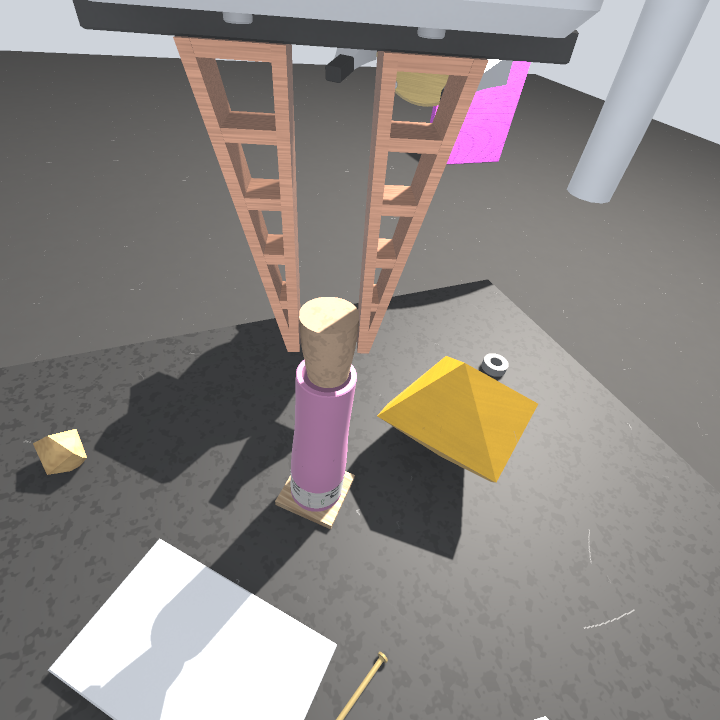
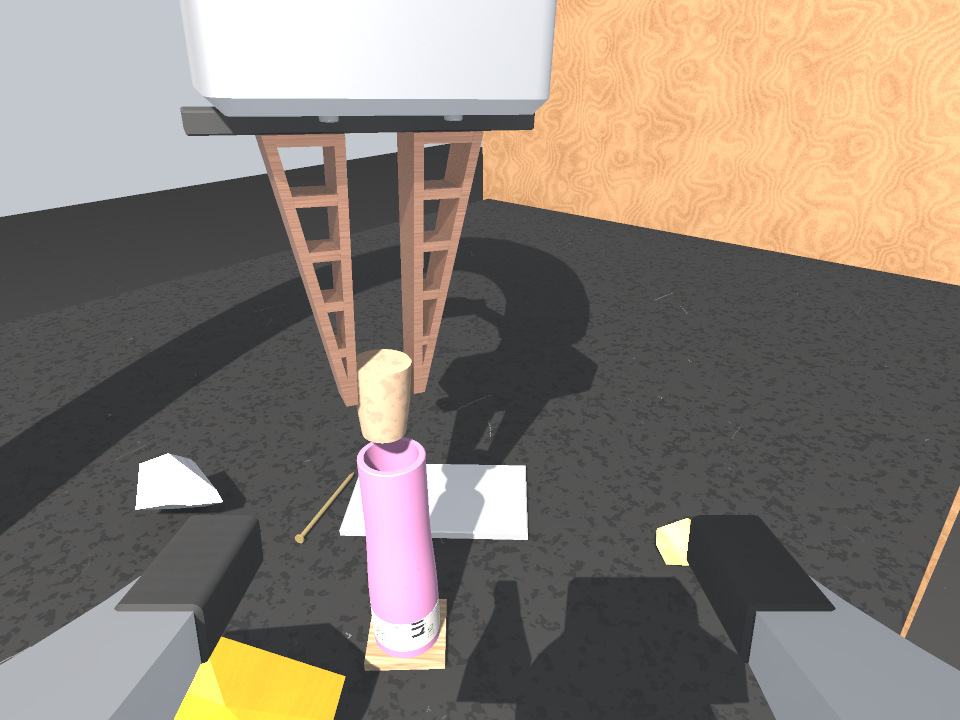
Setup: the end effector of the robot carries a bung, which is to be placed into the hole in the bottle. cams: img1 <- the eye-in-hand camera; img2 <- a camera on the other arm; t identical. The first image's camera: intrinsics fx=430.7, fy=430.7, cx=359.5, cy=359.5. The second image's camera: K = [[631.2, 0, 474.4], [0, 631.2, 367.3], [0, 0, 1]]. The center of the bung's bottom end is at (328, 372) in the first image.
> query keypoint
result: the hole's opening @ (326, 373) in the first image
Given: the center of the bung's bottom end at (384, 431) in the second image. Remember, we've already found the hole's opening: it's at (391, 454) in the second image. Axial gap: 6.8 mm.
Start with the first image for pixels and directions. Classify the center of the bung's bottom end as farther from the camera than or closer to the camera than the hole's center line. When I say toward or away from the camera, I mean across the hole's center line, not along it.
closer
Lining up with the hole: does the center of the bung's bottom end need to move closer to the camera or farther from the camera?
farther
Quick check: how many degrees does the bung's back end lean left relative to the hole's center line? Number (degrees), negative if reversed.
3
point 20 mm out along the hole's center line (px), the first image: (330, 336)
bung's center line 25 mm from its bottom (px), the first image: (329, 321)
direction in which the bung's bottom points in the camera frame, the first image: [-0.07, 0.72, 0.69]
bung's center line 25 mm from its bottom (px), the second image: (381, 369)
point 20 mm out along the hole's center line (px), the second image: (386, 407)
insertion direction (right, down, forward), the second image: [0.02, 0.89, 0.46]
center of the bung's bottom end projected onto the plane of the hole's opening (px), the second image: (385, 446)
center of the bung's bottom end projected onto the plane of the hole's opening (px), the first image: (326, 384)
